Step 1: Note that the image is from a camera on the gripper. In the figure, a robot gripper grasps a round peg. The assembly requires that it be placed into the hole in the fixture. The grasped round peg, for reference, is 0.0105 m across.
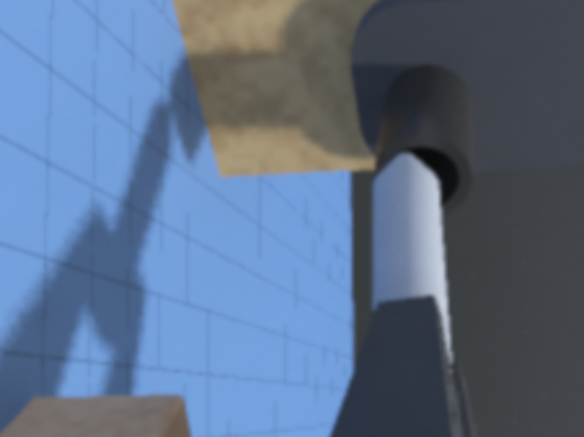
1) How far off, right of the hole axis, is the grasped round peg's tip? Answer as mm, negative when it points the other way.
-3.3
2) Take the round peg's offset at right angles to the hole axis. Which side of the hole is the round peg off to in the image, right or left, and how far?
Left, 3.3 mm
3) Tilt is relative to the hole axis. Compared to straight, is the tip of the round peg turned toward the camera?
Yes
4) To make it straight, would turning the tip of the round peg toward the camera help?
No
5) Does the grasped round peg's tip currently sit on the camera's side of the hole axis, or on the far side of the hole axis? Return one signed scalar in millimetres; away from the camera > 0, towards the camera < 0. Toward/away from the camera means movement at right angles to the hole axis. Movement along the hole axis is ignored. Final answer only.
-4.6
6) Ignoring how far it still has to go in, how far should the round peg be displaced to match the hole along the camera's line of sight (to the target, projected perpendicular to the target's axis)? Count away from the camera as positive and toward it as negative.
+4.6 mm
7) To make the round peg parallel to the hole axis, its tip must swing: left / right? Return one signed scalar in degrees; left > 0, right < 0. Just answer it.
-6
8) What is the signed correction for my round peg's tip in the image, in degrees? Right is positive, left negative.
6°
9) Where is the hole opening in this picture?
(422, 178)
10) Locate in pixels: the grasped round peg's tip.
(404, 161)
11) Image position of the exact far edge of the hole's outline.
(419, 209)
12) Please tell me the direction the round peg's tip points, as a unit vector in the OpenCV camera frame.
[-0.02, -0.79, 0.61]
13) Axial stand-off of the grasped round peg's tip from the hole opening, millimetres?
2.4 mm
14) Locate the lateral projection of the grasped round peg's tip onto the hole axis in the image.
(421, 186)
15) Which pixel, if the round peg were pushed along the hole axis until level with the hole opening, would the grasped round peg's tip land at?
(405, 153)
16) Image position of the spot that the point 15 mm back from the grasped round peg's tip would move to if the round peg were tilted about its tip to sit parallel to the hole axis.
(398, 213)
